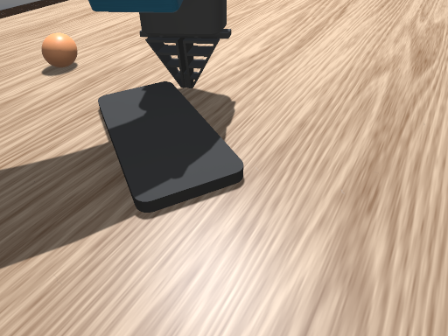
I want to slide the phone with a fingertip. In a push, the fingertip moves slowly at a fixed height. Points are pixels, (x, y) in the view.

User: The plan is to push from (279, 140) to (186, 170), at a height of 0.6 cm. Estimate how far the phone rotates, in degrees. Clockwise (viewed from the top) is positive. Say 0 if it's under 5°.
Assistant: 23
